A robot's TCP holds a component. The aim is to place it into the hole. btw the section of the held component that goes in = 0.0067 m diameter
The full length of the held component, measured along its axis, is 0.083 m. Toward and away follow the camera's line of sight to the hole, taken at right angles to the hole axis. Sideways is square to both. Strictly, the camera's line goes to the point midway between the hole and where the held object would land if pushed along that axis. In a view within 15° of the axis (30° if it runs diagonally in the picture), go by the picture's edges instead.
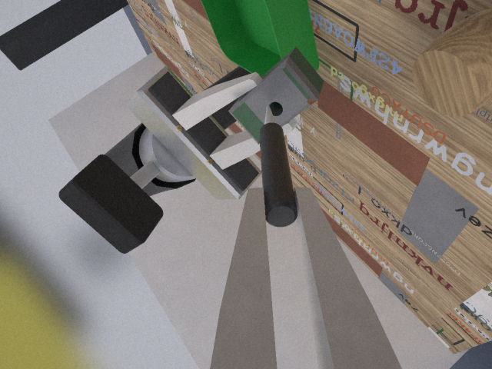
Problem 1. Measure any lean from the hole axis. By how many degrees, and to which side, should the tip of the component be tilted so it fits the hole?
15° to the right
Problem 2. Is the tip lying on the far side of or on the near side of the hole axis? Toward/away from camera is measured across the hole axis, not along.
near side
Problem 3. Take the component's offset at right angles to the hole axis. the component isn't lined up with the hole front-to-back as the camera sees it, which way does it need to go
back, away from the camera
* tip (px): [268, 106]
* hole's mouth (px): [275, 109]
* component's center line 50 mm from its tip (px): [274, 160]
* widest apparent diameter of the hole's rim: 15 px
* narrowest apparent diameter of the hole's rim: 14 px
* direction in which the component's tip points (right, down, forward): [0.00, -0.57, 0.82]
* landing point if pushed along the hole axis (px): [270, 102]
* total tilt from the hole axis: 15°
